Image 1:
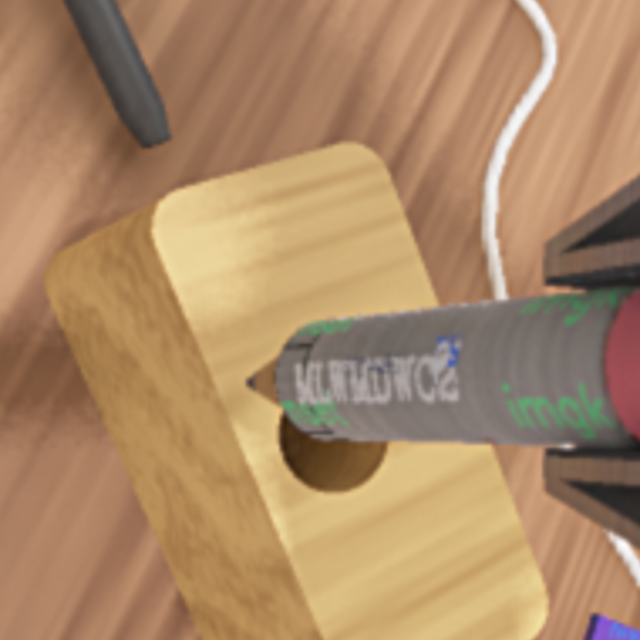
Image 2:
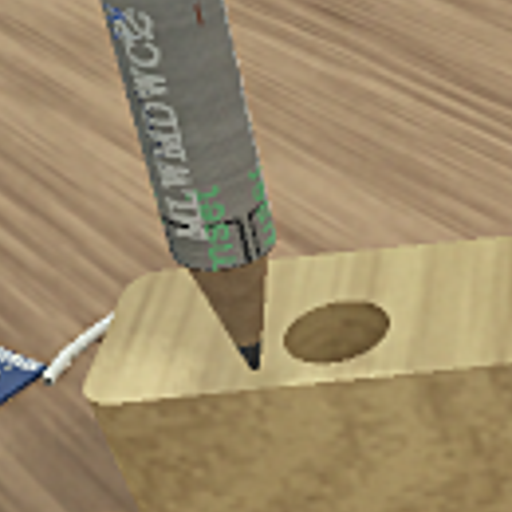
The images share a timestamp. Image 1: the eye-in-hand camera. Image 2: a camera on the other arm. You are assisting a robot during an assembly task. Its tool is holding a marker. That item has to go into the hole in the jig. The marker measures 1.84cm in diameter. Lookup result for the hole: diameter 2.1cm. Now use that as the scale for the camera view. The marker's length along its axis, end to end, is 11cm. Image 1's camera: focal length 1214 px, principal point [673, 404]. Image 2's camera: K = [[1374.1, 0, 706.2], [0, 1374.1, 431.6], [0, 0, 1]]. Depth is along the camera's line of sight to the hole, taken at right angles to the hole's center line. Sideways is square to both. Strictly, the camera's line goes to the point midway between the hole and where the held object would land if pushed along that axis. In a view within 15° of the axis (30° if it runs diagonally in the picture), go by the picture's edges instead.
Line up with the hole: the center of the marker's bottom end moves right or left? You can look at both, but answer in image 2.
Right

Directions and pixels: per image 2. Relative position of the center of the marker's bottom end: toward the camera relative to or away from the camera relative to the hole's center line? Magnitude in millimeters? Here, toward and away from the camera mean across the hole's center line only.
6.1 mm toward

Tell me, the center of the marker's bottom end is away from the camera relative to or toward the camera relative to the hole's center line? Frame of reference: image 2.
Toward

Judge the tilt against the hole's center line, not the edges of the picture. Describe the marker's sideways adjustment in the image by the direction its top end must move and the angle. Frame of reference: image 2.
Left, 4°

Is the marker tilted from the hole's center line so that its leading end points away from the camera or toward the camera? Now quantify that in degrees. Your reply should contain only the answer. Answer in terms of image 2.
1 degree toward
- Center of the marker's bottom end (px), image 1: [251, 382]
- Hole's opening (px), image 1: [335, 434]
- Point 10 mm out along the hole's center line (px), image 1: [361, 432]
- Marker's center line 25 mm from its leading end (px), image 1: [325, 379]
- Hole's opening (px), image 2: [336, 331]
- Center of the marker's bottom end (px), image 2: [254, 367]
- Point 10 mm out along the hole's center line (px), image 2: [324, 289]
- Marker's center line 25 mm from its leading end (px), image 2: [226, 253]
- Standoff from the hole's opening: 1.3 mm
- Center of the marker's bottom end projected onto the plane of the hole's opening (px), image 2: [256, 372]
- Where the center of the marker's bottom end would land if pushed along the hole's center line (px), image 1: [248, 383]

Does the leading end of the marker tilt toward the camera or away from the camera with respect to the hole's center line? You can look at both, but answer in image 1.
Toward

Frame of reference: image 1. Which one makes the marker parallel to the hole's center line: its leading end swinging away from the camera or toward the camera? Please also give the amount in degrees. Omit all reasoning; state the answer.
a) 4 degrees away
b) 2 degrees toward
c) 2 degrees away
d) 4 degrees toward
a
